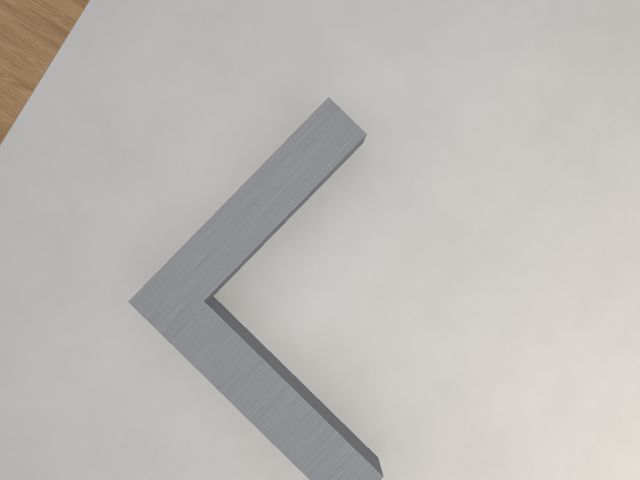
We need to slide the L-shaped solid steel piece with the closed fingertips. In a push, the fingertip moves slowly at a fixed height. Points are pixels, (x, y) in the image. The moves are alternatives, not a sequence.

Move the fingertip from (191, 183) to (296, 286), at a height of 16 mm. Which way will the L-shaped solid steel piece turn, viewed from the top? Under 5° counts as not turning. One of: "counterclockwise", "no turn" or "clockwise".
clockwise

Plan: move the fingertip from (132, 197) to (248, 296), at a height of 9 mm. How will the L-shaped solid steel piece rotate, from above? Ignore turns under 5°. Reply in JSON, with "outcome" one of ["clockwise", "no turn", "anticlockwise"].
{"outcome": "no turn"}
